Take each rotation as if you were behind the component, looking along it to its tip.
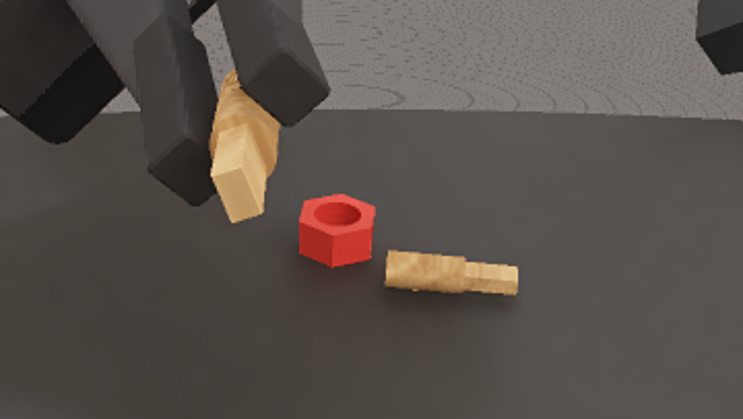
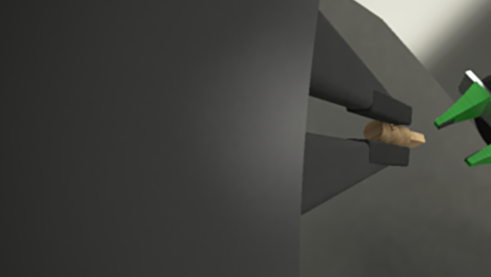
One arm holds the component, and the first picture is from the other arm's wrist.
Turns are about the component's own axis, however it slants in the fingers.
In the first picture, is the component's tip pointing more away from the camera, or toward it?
toward
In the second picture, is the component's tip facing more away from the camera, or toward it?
away
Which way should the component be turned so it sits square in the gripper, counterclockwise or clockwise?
clockwise
